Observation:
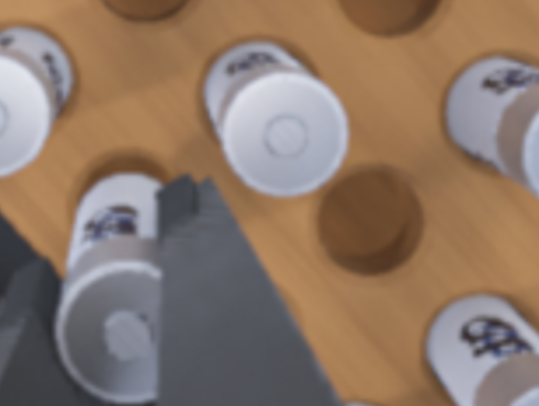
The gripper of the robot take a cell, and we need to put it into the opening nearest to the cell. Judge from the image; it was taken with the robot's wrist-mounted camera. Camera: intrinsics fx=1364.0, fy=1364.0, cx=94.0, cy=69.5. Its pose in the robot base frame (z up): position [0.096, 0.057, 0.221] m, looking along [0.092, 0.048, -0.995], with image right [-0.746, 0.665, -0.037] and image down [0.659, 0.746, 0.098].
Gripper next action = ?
It's lined up and straight, so push it straight in.
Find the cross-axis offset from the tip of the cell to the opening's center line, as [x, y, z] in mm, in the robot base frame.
[0.0, 0.0, 0.0]
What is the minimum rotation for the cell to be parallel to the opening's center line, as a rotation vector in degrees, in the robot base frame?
[0, 0, 0]
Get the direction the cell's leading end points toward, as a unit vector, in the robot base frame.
[0.01, -0.01, -1.00]
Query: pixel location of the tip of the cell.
(129, 226)
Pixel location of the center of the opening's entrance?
(130, 210)
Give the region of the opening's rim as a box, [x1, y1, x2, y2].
[76, 156, 184, 262]
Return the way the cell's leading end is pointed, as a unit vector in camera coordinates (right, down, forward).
[0.03, -0.10, 0.99]
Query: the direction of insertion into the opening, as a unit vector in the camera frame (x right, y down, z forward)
[0.04, -0.10, 0.99]
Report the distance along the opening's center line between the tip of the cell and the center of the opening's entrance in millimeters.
Can't tell exactly from nearly end-on: about 1 to 22 mm. A side view would settle it.
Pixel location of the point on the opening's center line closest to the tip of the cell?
(129, 226)
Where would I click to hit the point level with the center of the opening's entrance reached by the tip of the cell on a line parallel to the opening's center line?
(130, 210)
